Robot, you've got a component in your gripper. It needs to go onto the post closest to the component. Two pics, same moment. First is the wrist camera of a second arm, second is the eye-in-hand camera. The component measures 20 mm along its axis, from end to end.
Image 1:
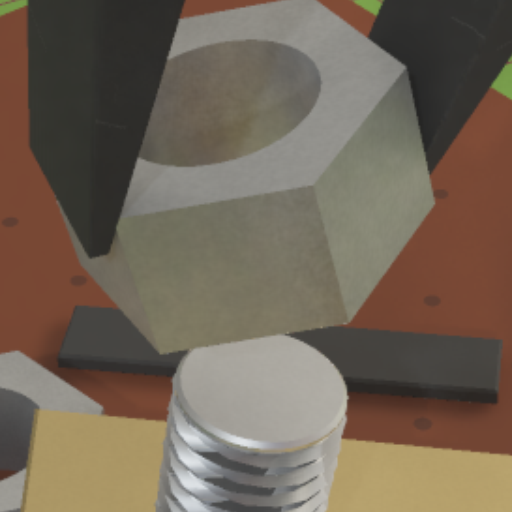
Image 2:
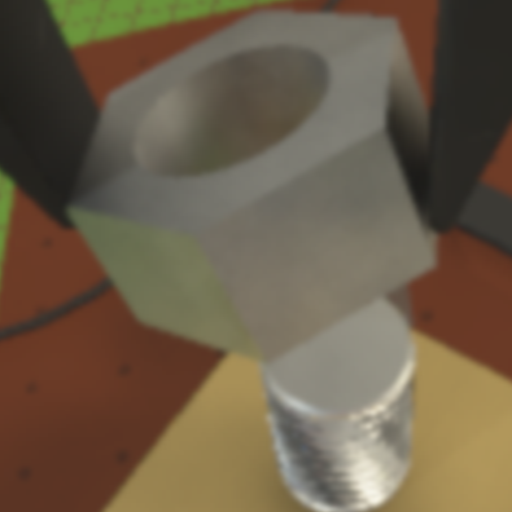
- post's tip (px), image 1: [262, 384]
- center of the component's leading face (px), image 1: [256, 236]
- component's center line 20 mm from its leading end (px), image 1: [217, 103]
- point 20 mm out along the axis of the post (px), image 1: [283, 267]
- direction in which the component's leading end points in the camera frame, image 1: [0.19, 0.74, 0.65]
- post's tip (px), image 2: [336, 346]
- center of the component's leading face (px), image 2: [291, 233]
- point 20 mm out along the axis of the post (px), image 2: [331, 264]
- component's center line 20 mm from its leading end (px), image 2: [231, 109]
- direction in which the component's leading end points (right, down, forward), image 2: [0.29, 0.58, 0.76]
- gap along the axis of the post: 26.5 mm
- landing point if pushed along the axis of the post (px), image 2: [303, 345]
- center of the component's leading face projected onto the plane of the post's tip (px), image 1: [230, 394]
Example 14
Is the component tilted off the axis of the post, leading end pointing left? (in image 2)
no
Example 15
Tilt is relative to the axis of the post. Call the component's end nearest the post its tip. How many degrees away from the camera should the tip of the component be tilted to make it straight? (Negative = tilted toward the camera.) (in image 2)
12°
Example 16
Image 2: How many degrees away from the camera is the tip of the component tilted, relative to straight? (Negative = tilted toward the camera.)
-12°
